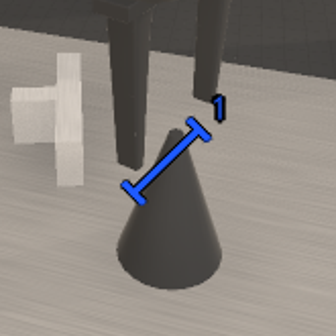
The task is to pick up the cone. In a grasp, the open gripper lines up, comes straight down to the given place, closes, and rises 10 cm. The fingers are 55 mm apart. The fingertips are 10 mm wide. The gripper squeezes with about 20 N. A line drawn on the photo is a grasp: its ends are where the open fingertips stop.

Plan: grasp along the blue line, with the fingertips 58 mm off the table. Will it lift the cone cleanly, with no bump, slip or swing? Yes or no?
Yes
